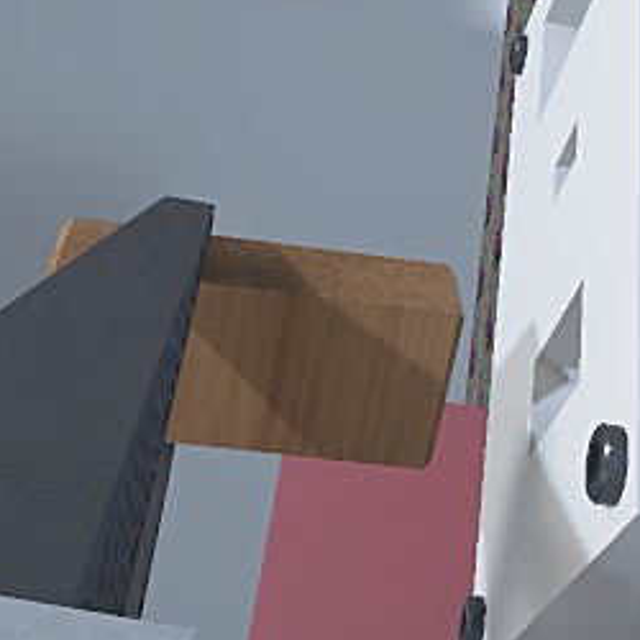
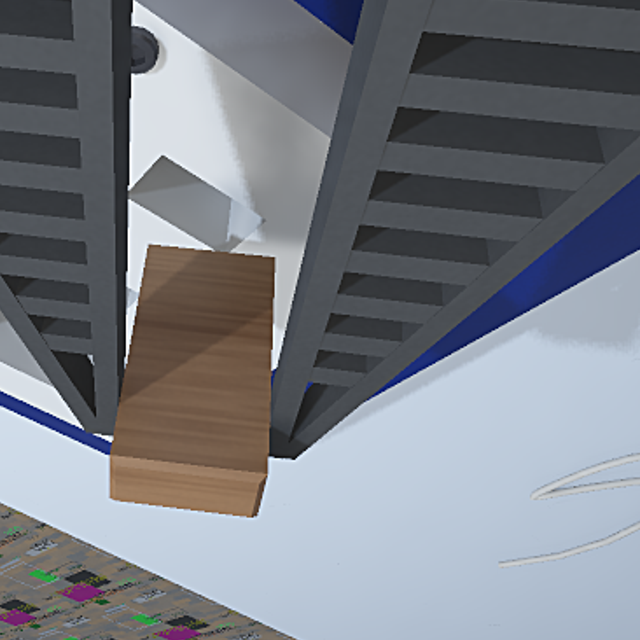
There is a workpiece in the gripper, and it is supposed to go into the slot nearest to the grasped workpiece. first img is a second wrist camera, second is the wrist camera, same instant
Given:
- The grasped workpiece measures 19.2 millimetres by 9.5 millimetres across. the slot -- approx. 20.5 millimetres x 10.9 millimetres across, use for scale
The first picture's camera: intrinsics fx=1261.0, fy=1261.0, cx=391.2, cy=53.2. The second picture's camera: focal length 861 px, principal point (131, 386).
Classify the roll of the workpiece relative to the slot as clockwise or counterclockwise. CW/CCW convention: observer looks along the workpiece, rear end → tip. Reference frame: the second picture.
Counterclockwise
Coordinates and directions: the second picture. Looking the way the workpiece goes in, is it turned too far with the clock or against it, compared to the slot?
Against it
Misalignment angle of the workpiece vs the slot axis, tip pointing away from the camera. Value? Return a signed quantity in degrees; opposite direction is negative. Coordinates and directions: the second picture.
5
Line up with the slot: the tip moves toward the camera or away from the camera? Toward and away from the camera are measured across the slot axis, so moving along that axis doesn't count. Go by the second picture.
Toward
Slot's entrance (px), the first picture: (555, 371)
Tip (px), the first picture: (444, 367)
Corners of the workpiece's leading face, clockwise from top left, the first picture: (456, 277), (464, 317), (432, 458), (425, 412)
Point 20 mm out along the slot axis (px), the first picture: (365, 336)
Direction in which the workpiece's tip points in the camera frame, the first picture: [0.98, 0.14, 0.12]
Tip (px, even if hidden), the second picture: (208, 270)
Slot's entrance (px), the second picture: (195, 208)
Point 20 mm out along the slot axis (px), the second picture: (181, 301)
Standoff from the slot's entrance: 11 mm
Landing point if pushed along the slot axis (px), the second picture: (215, 221)
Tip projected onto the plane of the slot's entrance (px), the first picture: (545, 385)
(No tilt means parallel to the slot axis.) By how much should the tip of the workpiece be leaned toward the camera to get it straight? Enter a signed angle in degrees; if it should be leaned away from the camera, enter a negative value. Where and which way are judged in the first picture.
4°
